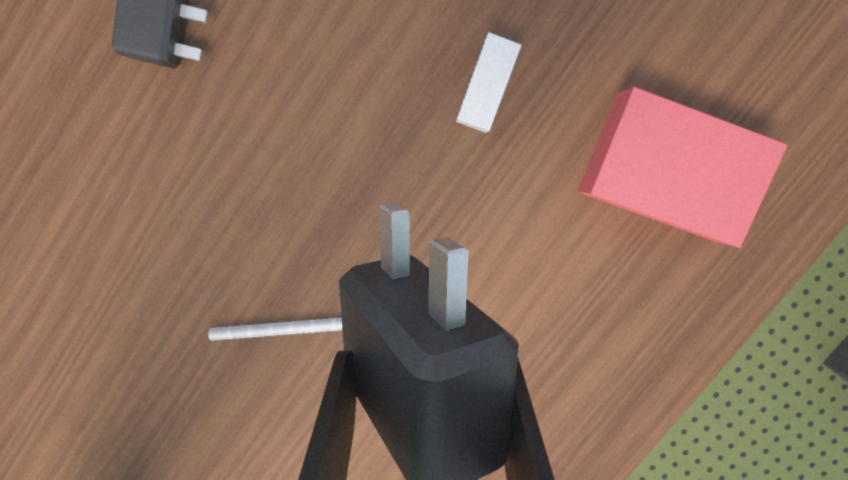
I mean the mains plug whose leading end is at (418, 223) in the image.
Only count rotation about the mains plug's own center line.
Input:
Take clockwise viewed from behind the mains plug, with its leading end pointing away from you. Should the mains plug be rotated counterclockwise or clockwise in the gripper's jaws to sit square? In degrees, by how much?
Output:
Counterclockwise, 29°
